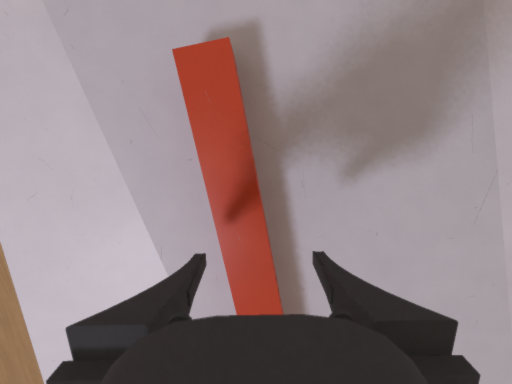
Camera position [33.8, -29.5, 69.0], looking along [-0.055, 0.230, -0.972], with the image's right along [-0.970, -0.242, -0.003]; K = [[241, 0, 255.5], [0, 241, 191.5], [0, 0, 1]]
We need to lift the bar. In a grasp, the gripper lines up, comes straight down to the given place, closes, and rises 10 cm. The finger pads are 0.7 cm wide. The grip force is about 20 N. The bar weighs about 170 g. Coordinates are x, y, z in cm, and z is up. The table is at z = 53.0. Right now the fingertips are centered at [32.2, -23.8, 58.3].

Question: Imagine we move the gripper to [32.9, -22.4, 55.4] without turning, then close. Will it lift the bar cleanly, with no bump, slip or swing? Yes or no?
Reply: Yes

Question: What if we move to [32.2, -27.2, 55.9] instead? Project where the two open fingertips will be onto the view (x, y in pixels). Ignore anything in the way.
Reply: [227, 182] and [322, 180]

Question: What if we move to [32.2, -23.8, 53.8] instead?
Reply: [219, 225] and [297, 223]

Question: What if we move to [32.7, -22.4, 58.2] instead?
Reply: [191, 278] and [294, 276]

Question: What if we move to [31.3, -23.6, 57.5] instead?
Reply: [225, 257] and [325, 255]

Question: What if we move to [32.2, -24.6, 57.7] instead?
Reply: [211, 238] and [314, 236]

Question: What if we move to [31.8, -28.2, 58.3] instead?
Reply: [234, 173] and [350, 171]
